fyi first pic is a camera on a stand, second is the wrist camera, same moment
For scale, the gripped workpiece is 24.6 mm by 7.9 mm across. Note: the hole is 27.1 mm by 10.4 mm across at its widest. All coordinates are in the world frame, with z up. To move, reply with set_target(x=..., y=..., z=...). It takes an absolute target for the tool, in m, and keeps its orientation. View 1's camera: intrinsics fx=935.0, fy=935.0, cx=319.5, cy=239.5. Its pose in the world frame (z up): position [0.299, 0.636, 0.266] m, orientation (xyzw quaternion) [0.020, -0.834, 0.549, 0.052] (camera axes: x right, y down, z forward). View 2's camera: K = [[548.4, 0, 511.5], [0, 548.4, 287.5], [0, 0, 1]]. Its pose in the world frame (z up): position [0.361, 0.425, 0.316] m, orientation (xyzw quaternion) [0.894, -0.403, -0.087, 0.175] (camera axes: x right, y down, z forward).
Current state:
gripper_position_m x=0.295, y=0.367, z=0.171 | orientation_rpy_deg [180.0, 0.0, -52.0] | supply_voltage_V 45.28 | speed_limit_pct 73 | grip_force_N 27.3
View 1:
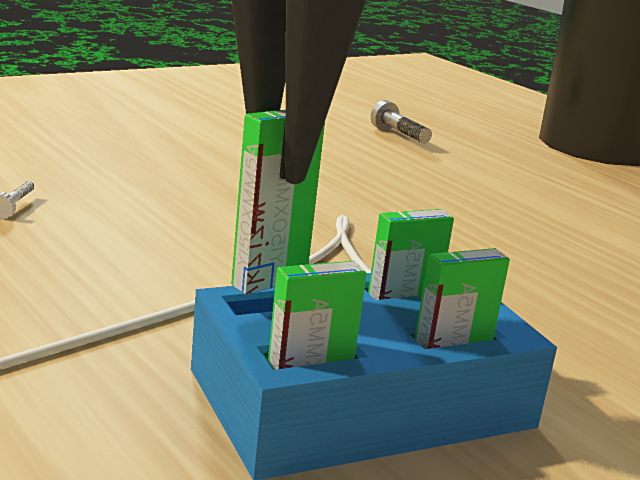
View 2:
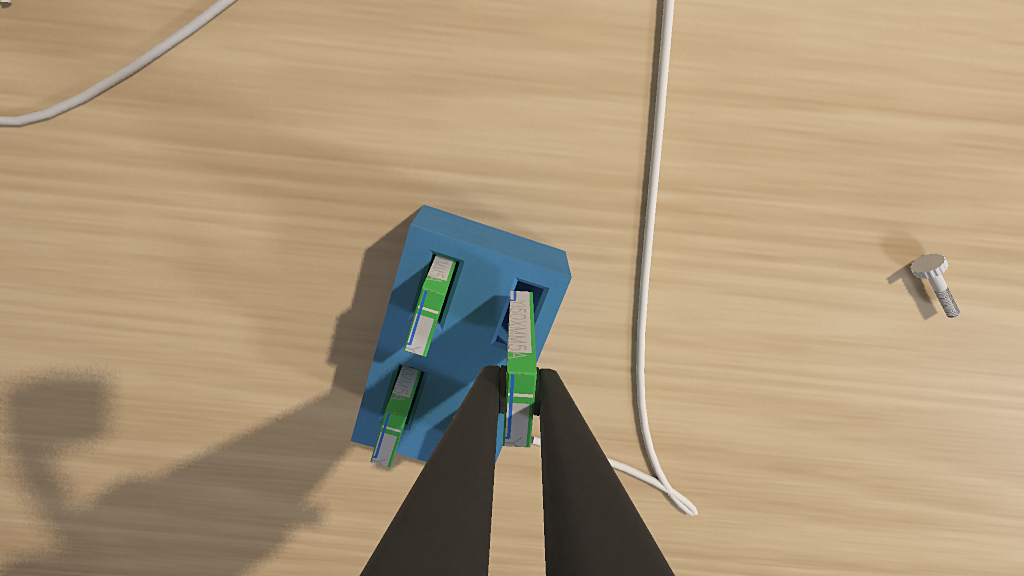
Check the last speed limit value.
73%
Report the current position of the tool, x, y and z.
x=0.295, y=0.367, z=0.171
